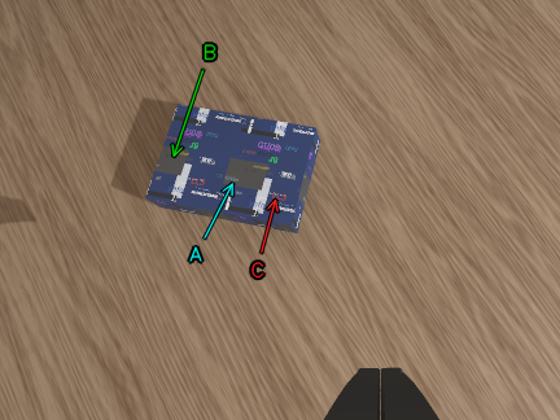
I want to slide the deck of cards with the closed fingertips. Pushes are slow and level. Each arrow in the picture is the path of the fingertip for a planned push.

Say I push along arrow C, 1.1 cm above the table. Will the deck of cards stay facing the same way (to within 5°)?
No.
